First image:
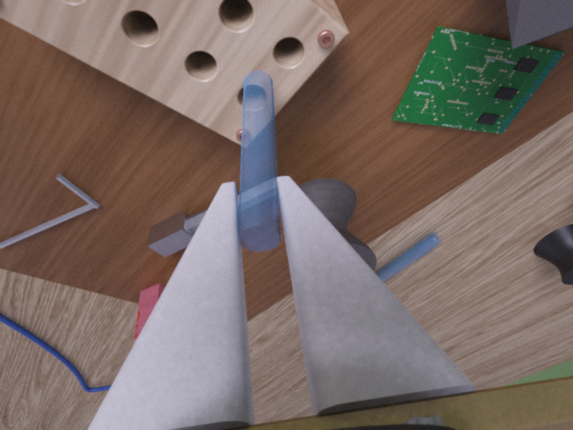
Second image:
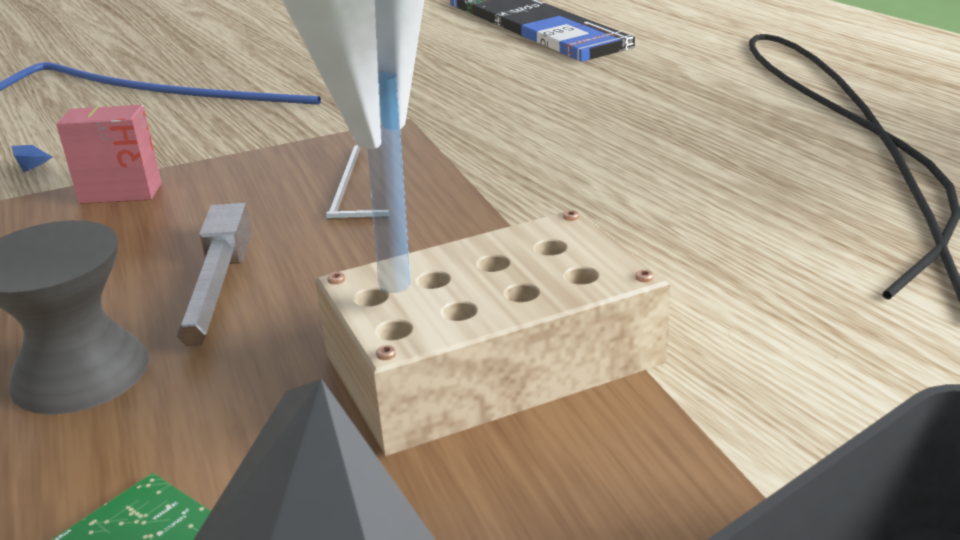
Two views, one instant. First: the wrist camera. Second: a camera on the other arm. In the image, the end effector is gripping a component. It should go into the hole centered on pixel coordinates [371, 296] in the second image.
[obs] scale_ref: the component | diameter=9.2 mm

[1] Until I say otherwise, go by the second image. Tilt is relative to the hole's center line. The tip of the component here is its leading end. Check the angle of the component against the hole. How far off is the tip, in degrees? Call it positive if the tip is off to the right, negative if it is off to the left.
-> -2°
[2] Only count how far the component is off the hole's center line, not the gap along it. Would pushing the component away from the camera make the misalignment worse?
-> No
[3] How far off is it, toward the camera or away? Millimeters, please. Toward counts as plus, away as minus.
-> +7.6 mm
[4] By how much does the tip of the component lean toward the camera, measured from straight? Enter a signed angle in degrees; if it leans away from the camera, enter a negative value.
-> 3°
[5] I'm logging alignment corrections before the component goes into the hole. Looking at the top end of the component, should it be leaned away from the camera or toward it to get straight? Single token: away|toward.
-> toward
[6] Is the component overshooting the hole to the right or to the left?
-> right
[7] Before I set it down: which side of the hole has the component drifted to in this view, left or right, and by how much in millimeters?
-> Right, 7.2 millimeters
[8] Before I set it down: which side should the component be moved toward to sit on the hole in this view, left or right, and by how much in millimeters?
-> Left, 7.2 millimeters
